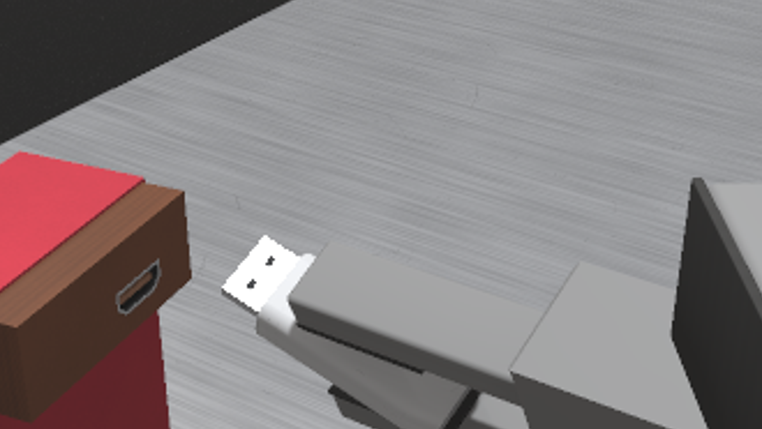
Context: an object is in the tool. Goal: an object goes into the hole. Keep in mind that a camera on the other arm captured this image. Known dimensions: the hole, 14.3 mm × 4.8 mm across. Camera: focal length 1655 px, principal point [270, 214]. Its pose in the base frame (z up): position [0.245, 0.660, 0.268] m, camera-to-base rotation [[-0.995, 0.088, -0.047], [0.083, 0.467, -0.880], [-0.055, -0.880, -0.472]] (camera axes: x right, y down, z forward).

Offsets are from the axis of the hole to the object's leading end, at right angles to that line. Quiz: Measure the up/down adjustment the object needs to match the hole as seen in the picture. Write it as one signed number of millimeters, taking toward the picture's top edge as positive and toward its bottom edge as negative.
-9.0 mm
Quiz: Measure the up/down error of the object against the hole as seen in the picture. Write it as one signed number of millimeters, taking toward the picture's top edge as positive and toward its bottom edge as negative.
+9.0 mm
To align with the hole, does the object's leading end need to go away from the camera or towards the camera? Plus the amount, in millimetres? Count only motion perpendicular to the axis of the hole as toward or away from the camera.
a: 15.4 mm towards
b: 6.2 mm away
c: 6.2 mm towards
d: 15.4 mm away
b
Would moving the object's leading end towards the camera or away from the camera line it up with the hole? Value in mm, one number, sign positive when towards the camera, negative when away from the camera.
-6.2
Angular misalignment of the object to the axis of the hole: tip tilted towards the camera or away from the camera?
towards
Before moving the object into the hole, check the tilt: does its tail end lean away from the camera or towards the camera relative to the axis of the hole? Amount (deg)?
away, 13°
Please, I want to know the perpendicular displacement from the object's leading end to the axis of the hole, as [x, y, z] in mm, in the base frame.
[0.1, 0.1, -10.9]
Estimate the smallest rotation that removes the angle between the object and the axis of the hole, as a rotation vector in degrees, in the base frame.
[13, 19, 1]
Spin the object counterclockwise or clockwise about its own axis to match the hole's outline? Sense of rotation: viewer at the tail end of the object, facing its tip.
clockwise
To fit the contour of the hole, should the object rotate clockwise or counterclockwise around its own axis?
clockwise
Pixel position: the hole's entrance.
[139, 289]
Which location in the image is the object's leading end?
[241, 266]
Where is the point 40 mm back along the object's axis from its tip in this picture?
[418, 380]
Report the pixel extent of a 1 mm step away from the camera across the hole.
2.5
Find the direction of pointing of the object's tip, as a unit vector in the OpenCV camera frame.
[-0.82, -0.52, 0.24]
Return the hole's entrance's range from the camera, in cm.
33.2 cm
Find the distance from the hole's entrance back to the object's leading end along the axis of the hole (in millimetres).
24.5 mm
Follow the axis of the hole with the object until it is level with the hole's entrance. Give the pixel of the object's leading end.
[134, 241]
